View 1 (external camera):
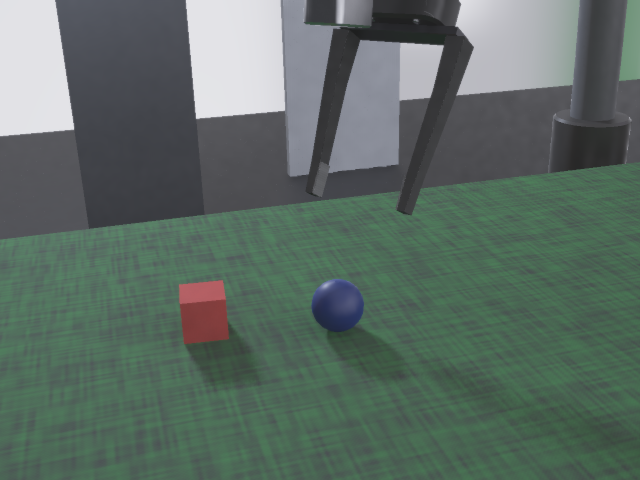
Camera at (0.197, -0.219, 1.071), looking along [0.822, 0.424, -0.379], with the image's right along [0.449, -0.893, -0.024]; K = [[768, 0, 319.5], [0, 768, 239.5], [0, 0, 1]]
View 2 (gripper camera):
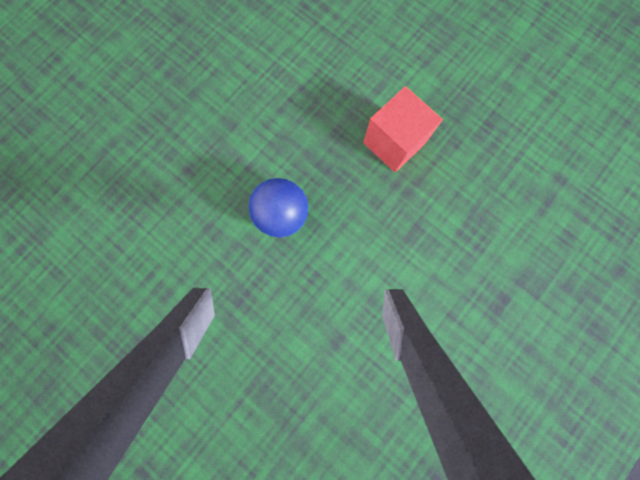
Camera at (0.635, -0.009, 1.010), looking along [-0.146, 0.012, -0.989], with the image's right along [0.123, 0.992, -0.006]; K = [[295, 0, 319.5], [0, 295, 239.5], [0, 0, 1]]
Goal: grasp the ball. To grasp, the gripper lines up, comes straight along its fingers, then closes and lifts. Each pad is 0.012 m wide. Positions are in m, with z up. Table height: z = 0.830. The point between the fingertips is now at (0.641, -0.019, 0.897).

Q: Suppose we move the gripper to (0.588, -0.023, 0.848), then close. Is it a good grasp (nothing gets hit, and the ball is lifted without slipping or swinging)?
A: Yes.

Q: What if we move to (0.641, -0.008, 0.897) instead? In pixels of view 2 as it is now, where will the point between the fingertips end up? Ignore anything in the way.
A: (327, 298)

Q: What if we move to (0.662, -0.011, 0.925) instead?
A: (327, 382)
